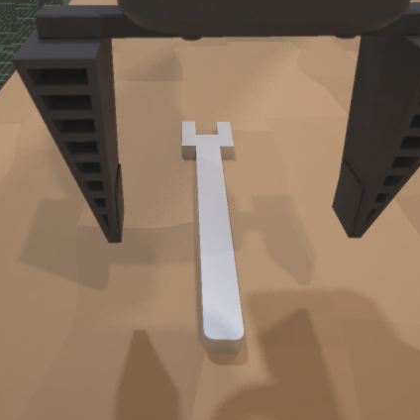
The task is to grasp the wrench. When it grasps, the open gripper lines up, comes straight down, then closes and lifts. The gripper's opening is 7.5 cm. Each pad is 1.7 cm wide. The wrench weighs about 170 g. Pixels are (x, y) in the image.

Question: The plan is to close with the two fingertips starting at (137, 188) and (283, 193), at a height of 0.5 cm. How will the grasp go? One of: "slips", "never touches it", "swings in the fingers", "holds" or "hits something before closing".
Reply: holds
